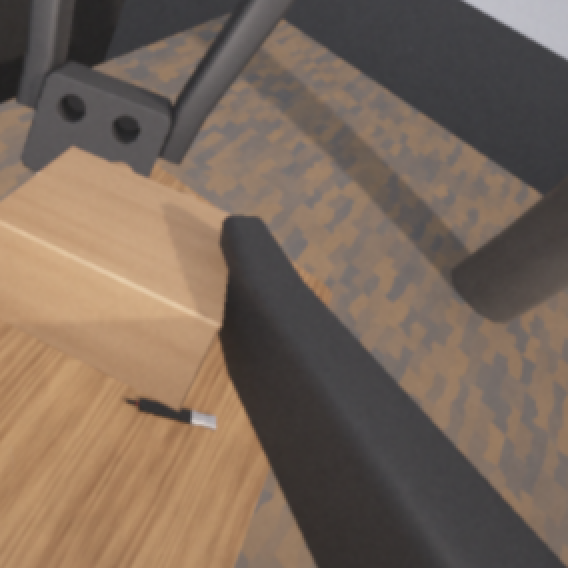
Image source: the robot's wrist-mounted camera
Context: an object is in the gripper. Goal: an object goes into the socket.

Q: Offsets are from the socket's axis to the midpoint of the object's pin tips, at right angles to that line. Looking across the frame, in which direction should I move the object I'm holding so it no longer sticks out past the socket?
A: To the left.
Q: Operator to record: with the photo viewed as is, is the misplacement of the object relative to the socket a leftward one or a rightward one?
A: Rightward
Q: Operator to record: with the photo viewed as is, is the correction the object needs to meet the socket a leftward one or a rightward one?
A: Leftward
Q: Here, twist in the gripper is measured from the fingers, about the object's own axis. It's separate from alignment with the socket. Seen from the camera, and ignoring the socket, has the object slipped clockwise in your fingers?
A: Yes
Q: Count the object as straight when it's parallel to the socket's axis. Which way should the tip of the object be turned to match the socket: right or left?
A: Left
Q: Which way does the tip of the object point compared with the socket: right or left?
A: Right
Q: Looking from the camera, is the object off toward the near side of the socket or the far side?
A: Far side
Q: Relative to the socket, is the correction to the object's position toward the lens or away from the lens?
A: Toward the lens
